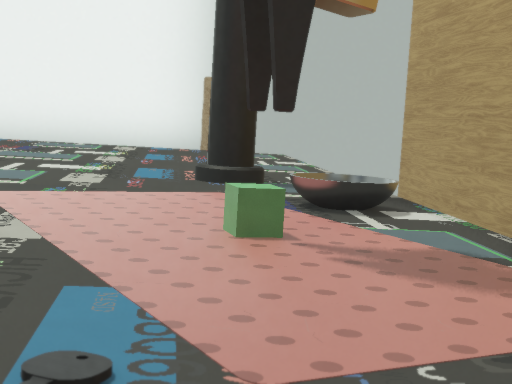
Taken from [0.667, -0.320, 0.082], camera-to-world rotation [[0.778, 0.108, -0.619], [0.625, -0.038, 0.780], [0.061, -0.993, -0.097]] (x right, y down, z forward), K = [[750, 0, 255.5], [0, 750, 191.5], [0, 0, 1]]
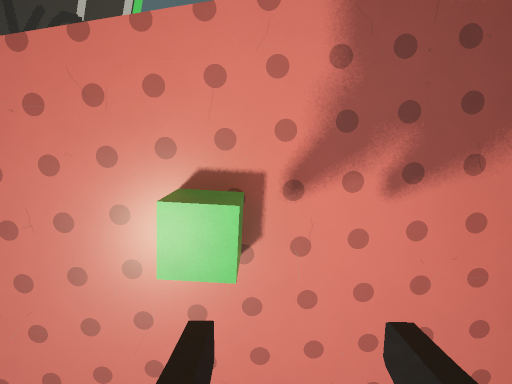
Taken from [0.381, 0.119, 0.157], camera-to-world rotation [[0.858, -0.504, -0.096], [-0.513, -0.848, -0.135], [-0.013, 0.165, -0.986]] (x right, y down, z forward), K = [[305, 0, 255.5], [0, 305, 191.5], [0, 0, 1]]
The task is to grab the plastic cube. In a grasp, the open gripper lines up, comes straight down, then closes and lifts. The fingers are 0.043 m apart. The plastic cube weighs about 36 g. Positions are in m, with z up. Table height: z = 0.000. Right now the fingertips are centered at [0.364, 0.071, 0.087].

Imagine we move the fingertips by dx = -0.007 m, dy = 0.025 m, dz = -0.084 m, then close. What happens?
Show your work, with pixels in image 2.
Open fingertips: [200, 203] and [284, 203]
Their height above the table: 0.003 m
Way in: a finger hits the plastic cube at [175, 228].
Answer: A finger hits the plastic cube on the way in.

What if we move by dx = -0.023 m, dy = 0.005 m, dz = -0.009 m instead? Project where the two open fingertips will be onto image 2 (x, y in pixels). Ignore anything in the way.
[143, 341] and [292, 342]

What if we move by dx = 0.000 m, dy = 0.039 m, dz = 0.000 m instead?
[127, 210] and [309, 211]

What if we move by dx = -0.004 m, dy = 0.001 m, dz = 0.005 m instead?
[197, 356] and [377, 357]

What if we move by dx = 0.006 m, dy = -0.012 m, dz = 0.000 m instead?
[258, 364] and [426, 366]
